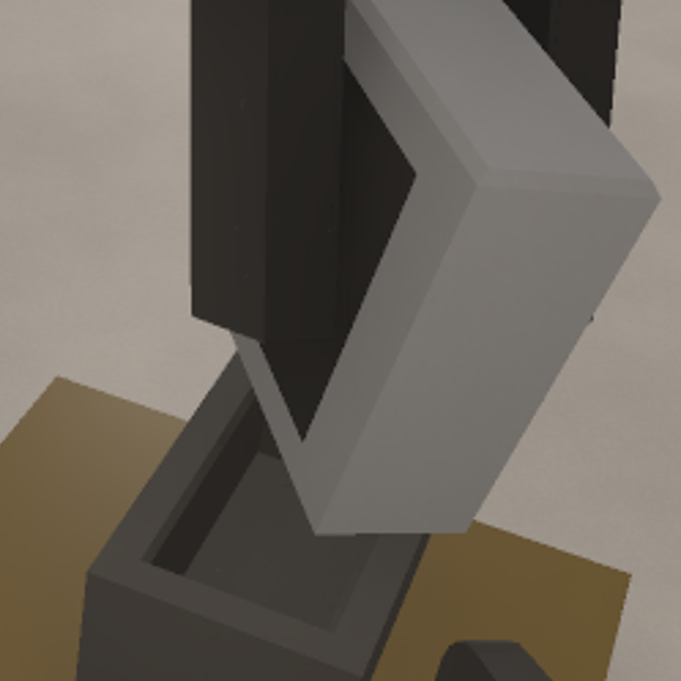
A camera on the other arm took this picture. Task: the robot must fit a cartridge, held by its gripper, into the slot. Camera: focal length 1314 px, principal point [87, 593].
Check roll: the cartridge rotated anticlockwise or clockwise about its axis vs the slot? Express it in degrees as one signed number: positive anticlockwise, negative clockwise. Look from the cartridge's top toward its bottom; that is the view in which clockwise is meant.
37

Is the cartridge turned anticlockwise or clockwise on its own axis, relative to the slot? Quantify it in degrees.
37° anticlockwise

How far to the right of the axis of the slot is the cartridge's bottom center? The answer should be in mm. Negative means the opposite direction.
1.3

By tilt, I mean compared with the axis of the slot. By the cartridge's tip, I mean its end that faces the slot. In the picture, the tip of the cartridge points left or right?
left

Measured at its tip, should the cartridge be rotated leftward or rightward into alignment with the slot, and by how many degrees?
Rightward, 7°

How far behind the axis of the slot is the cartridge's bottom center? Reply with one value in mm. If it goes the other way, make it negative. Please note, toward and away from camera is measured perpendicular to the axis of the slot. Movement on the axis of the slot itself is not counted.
3.7

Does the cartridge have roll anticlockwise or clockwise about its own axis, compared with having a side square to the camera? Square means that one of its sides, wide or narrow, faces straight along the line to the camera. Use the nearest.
anticlockwise
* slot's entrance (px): [300, 476]
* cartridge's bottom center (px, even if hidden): [329, 414]
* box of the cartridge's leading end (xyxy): [223, 311, 449, 533]
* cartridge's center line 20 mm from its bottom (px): [400, 251]
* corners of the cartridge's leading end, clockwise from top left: [223, 311], [339, 315], [449, 532], [317, 533]
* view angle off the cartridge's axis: 54°
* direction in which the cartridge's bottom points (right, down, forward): [-0.19, 0.65, 0.73]
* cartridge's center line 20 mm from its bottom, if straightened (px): [374, 244]
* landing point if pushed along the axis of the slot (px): [318, 458]
